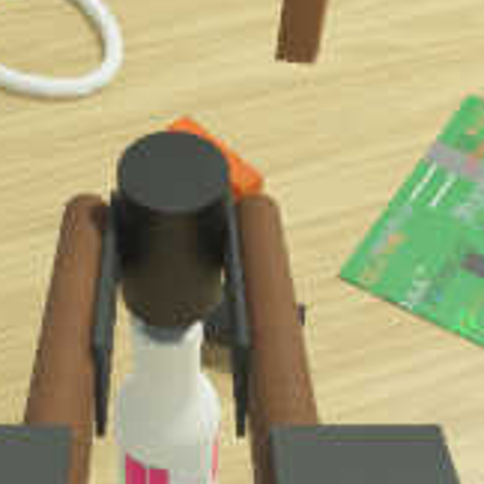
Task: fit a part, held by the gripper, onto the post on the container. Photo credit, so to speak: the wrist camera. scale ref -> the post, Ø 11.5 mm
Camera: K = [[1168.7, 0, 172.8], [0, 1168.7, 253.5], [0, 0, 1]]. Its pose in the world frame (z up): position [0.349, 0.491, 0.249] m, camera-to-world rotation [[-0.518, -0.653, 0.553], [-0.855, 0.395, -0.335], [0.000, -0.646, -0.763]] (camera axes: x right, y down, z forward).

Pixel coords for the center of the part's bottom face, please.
[170, 289]

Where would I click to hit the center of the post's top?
[165, 317]

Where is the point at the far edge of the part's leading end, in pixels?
[170, 251]

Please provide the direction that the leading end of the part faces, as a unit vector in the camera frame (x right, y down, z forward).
[-0.02, 0.65, 0.76]

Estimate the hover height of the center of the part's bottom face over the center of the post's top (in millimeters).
9

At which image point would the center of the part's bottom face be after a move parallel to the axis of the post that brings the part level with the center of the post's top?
[170, 323]

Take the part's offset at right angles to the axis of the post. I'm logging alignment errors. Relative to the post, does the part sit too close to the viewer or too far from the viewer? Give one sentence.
It sits too close to the viewer.

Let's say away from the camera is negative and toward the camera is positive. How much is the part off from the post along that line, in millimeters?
+1 mm

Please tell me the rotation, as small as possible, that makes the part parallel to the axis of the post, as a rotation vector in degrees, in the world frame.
[-1, 1, 0]

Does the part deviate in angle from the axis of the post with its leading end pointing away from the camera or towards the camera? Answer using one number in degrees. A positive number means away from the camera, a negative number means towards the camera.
0

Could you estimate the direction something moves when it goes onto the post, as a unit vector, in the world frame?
[0.00, 0.00, -1.00]

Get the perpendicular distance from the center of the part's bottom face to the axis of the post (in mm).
2
